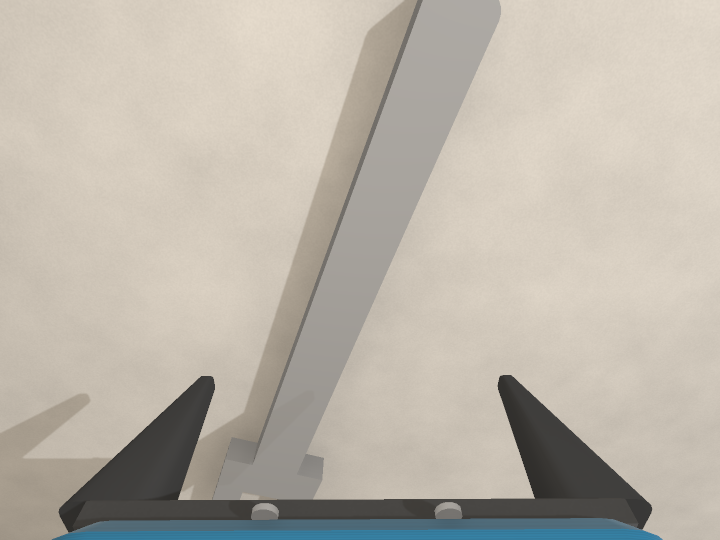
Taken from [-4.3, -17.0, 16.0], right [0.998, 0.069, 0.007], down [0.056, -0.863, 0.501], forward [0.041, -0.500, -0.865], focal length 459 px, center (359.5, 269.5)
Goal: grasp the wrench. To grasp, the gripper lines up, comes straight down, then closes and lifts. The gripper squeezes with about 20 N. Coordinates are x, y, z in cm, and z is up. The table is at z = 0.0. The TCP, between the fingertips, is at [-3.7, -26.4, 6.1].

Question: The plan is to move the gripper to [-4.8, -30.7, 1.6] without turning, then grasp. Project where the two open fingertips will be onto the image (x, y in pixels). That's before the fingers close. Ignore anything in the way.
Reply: [224, 378] and [420, 378]

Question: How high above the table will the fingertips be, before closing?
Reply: 1.6 cm

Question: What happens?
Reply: The fingers miss it, and close on air.

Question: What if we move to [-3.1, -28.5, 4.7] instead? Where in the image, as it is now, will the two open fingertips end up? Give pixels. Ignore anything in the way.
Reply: [249, 397] and [491, 397]

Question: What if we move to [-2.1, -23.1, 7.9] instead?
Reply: [252, 331] and [626, 330]
